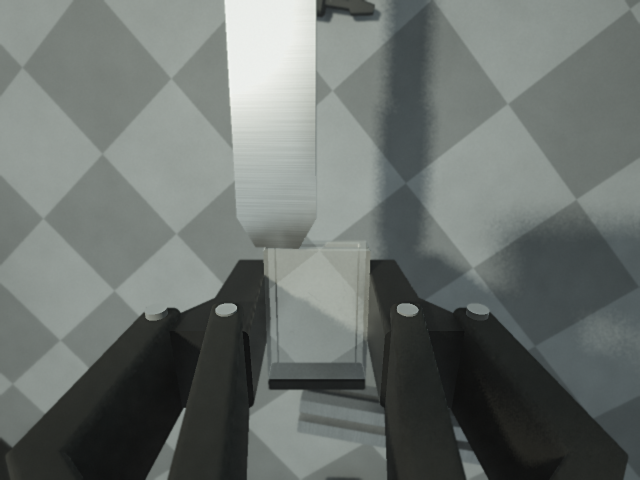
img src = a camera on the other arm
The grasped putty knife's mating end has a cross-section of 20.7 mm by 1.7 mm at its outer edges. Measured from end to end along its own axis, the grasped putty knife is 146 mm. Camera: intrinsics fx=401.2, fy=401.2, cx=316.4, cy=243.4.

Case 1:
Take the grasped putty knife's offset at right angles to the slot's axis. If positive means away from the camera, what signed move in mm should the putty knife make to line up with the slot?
+5.6 mm

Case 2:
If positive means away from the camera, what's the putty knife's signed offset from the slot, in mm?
-5.6 mm

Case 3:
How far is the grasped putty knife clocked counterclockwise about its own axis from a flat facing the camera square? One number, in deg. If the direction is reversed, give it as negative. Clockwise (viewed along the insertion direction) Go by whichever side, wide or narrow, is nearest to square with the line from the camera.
-14

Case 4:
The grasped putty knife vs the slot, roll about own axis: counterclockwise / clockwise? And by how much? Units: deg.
8 degrees clockwise

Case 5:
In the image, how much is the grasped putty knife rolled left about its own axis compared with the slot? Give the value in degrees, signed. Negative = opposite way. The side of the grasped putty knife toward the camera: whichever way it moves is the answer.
8

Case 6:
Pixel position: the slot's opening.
[316, 244]

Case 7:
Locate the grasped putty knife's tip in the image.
[277, 247]

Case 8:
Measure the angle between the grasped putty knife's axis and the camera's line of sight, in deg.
74

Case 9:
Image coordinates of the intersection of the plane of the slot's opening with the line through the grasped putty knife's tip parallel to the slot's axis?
[277, 250]

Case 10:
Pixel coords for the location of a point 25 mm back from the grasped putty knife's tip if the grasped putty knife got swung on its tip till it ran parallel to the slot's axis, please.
[274, 150]

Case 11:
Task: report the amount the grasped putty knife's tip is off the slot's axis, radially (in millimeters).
12.1

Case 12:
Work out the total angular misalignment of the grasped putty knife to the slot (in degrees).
0
